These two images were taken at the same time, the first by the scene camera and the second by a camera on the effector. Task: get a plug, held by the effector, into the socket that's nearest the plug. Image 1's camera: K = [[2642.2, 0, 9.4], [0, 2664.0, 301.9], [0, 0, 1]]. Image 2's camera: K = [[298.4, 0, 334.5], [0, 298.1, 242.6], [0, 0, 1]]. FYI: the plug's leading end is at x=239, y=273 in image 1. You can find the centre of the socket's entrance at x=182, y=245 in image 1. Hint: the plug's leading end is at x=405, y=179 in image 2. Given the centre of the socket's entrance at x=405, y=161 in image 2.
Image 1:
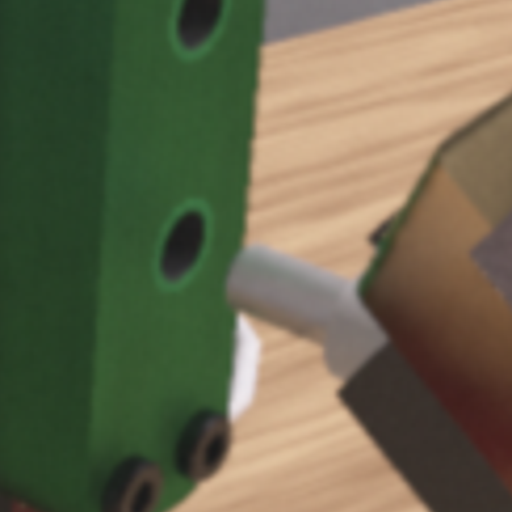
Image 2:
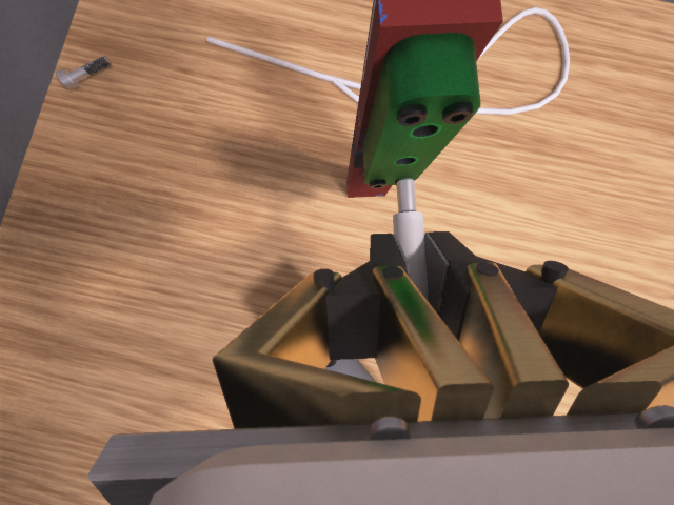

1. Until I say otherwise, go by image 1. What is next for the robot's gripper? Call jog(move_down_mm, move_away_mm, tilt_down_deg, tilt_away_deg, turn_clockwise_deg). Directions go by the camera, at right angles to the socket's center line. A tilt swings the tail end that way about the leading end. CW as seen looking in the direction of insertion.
jog(-0.3, 0.4, 0, 1, 0)
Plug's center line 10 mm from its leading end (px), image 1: x=347, y=318
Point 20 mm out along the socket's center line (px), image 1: x=399, y=334
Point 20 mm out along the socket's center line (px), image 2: x=410, y=224
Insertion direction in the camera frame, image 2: [-0.05, -0.99, 0.10]
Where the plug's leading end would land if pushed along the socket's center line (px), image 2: x=403, y=161
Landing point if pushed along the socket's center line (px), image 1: x=178, y=248
